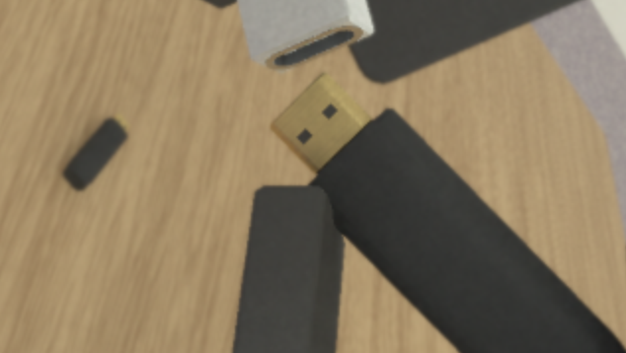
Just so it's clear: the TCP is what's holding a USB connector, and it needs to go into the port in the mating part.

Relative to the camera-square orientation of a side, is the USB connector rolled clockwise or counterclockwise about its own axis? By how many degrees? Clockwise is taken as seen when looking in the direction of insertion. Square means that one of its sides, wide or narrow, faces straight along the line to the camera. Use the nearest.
Counterclockwise, 14°
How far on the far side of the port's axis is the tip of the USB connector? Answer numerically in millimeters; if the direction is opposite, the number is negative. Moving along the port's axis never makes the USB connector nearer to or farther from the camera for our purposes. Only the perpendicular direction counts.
2.4
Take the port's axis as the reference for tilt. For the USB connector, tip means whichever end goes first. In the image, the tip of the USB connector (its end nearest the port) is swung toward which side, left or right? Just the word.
left
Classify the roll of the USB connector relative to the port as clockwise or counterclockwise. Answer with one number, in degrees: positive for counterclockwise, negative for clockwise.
-4
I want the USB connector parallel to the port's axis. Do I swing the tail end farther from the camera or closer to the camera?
Closer
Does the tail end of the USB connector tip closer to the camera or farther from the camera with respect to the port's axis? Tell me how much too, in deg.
Farther, 16°
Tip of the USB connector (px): [296, 99]
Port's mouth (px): [313, 48]
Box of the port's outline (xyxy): [274, 29, 354, 65]
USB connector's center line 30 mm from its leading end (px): [502, 308]
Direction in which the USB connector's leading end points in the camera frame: [-0.70, -0.71, -0.03]
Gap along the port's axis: 4.0 mm
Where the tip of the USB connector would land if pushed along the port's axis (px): [288, 64]
